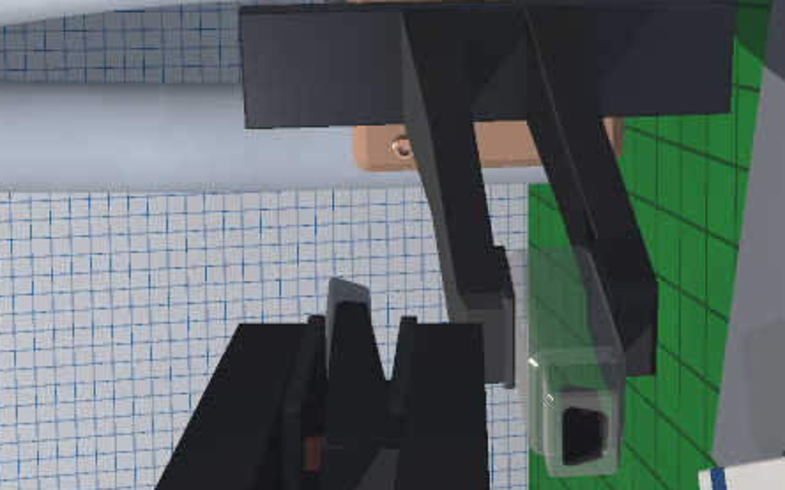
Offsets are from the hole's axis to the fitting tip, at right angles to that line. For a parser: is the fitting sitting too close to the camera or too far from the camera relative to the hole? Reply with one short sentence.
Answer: It is too close to the camera.
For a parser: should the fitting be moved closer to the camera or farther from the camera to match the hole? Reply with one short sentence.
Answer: It should be moved farther from the camera.
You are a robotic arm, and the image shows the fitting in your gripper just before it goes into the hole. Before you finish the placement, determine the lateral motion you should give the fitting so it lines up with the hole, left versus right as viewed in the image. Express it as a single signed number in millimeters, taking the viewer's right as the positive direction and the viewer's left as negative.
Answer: +20.8 mm
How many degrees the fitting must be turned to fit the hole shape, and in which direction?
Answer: 8° counterclockwise
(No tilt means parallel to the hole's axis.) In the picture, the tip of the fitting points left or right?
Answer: left
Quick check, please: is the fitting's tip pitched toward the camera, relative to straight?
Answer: No
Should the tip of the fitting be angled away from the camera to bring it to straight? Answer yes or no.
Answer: no
